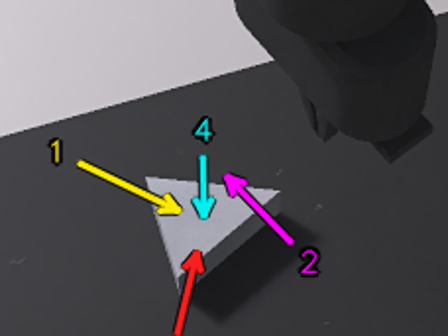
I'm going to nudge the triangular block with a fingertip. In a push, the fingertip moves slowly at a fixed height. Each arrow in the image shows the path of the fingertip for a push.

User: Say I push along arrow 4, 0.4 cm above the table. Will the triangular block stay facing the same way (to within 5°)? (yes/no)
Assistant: yes
